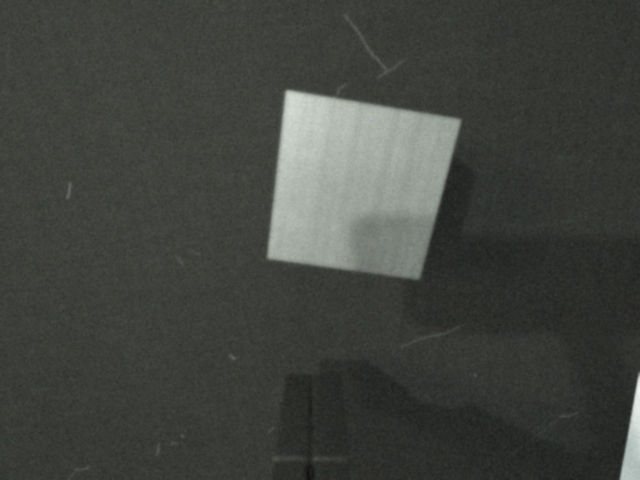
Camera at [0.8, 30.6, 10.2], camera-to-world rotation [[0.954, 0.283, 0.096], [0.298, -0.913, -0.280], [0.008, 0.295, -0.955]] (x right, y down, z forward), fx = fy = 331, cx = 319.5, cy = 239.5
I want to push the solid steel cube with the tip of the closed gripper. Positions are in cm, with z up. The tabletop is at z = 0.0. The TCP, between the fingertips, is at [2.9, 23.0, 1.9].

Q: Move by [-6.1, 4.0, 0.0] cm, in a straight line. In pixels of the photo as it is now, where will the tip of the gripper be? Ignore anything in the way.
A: [130, 226]

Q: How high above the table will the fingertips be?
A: 1.9 cm

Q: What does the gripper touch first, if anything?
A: Nothing
